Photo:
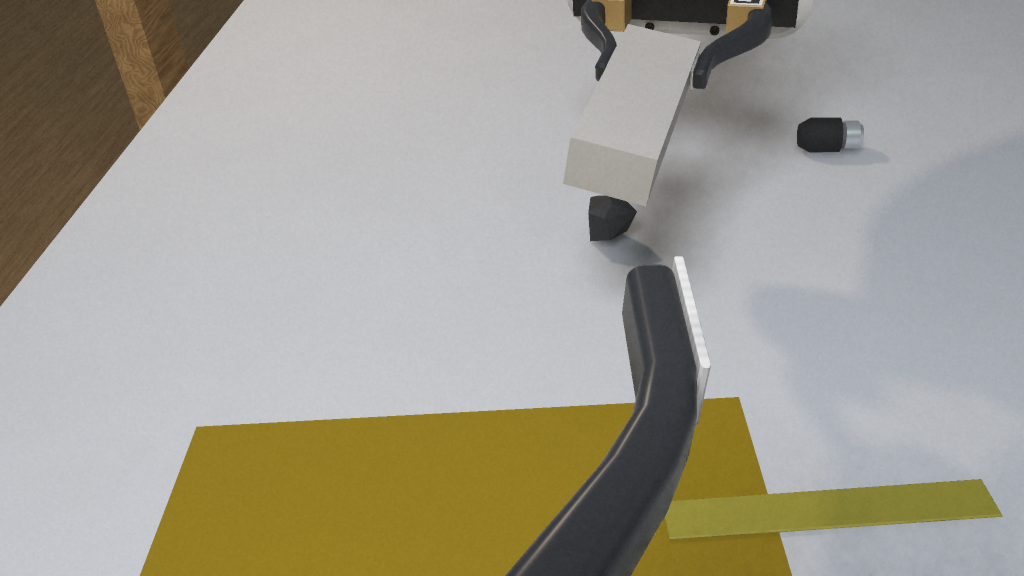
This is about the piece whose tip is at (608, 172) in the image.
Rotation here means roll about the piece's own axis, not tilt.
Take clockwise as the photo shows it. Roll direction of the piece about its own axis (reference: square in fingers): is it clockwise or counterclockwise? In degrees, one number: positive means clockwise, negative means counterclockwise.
11
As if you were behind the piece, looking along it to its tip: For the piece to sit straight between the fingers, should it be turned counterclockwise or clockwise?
Clockwise
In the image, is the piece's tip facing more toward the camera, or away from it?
Toward
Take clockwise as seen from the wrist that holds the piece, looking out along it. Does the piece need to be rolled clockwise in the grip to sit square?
Yes
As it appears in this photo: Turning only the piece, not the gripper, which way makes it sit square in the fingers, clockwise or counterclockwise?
Counterclockwise
